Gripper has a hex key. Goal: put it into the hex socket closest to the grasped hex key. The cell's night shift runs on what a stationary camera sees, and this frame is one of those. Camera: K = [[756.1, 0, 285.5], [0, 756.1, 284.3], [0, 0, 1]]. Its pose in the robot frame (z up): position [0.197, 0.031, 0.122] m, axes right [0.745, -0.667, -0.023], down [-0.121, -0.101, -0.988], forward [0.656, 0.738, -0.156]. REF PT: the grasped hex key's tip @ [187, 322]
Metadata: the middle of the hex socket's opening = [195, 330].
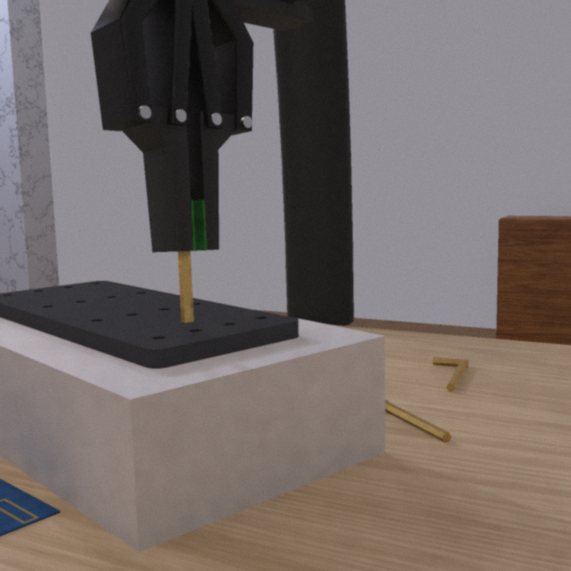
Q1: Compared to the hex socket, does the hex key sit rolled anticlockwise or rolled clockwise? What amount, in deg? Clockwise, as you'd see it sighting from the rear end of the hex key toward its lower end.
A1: Hard to tell from this view: probably between 19° clockwise and 18° anticlockwise. I'd look again from closer, or from another side.
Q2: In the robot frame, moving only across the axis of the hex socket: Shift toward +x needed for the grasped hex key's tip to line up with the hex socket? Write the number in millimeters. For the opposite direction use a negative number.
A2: 3
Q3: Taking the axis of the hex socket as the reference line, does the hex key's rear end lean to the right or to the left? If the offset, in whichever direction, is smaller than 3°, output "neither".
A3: neither
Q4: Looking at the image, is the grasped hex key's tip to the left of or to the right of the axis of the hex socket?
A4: Left
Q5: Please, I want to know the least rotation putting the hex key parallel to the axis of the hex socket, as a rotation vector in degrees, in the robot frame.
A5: [5, -3, 0]
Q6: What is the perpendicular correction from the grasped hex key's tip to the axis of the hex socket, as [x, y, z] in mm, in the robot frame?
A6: [3.1, -0.6, 0.0]
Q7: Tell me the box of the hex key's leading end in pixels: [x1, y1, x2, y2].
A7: [181, 322, 193, 323]
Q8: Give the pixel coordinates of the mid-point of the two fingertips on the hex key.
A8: [185, 251]
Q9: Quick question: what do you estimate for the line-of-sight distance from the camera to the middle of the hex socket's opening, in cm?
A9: 30.2 cm
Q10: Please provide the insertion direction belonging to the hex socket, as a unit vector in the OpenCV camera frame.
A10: [0.02, 0.99, 0.16]
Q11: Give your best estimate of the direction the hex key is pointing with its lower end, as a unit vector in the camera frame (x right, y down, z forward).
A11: [0.04, 1.00, 0.05]
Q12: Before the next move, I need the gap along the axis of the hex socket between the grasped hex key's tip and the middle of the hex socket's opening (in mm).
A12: 4 mm
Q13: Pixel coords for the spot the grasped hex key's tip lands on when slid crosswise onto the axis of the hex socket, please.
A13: [195, 321]
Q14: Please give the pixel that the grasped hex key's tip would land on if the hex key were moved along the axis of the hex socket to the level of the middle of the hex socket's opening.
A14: [188, 331]
